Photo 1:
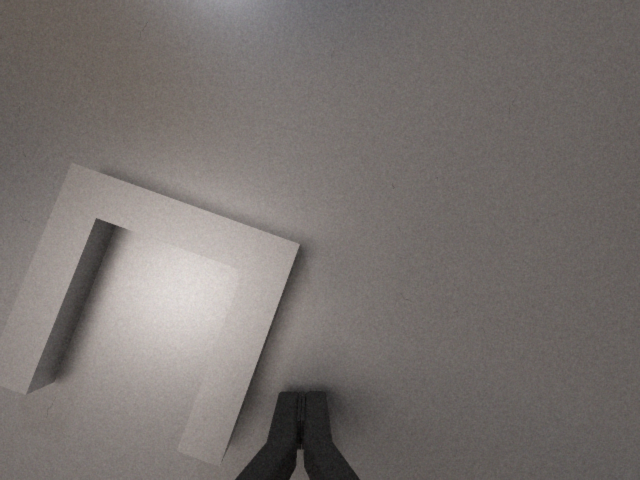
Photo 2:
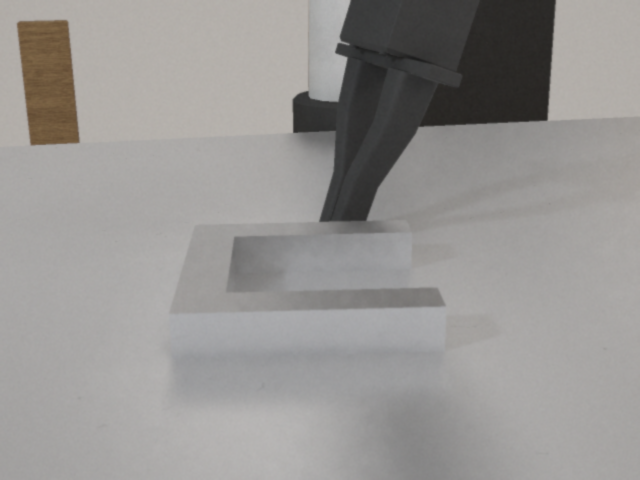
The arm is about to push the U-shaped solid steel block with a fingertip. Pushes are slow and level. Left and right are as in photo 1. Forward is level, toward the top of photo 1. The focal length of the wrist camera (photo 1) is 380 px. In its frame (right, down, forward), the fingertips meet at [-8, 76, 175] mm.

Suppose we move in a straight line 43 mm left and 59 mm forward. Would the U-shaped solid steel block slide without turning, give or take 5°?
No.

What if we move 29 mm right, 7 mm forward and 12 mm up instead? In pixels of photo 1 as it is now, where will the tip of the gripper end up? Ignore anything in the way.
[369, 398]

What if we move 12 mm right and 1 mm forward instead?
[328, 402]

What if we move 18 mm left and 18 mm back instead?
[263, 445]
